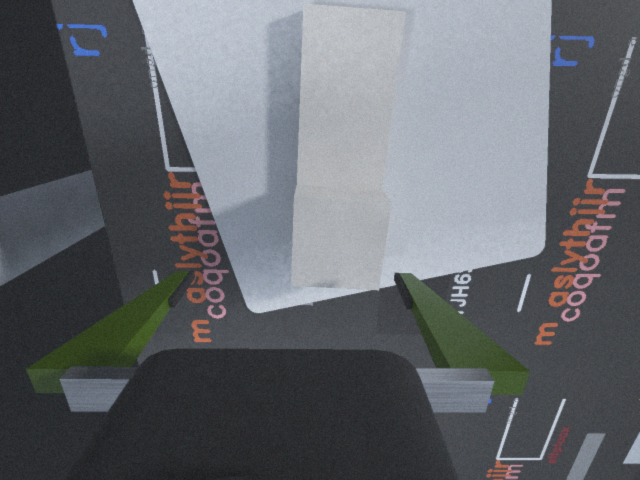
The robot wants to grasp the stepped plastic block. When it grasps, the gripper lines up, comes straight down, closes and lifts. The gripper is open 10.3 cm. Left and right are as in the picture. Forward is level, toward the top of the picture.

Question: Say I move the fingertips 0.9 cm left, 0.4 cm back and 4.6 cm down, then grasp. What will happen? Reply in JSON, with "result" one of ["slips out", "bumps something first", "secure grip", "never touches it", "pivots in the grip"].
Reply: {"result": "bumps something first"}
